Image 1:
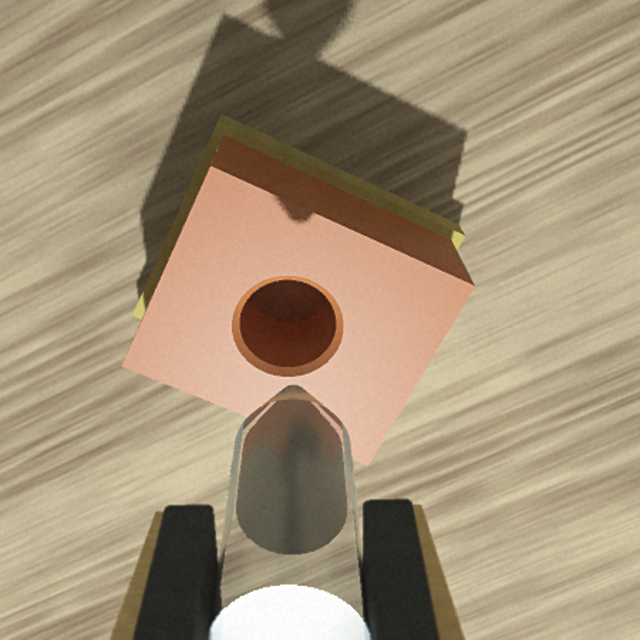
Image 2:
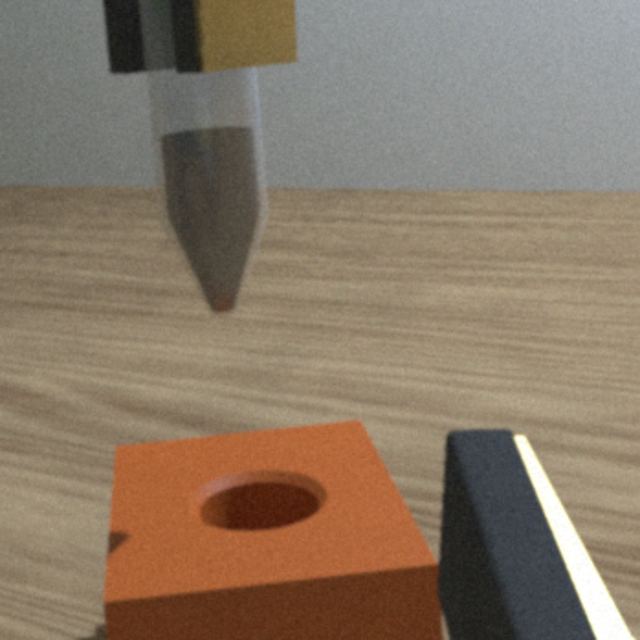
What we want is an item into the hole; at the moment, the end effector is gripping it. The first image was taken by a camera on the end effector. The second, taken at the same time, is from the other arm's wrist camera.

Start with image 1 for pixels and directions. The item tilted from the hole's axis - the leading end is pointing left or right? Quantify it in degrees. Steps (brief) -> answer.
Leading end at [293, 396]
50 mm back along its center line: [291, 548]
If it were straight, that would be at [291, 548]
The difference has a component of 0.0 px right
At about 5.93 px/mm, that's 0.0 / 5.93 = 0.0 mm
Its tail end leans asin(0.0 / 50) = 0° that way
So: 0°

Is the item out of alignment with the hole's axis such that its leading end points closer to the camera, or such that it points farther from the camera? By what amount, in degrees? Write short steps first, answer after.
Leading end at [293, 396]
50 mm back along its center line: [291, 548]
If it were straight, that would be at [291, 548]
The difference has a component of 0.0 px farther from the camera
At about 4.79 px/mm, that's 0.0 / 4.79 = 0.0 mm
Its tail end leans asin(0.0 / 50) = 0° that way
So: 0°

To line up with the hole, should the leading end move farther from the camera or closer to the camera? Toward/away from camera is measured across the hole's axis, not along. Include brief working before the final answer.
Image 1: leading end at [293, 396], hole at [287, 327]
Image 2: leading end at [223, 312], hole at [258, 498]
Let g be the gap along the axis, d the offset away from image 1's camera, and s the offset to the right in image 1
s ≈ 1.9 mm
In image 1 it looks 15.4 mm out along the axis: 0.43 g + 0.9 d - 0.01 s = 15.4
In image 2 it looks 39.1 mm out along the axis: 0.91 g + 0.19 d + 0.36 s = 39.1
Solving: g = 42.9 mm, d = -3.4 mm
So: Farther
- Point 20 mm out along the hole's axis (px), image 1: [286, 361]
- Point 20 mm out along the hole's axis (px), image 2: [250, 411]
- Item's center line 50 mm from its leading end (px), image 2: [202, 86]
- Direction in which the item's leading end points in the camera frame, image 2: [0.09, 0.99, 0.08]
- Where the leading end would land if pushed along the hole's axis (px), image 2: [240, 500]
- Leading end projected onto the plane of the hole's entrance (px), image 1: [294, 316]

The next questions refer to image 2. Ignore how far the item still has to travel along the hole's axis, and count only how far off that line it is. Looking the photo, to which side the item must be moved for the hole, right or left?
Right

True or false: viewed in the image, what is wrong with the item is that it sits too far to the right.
False
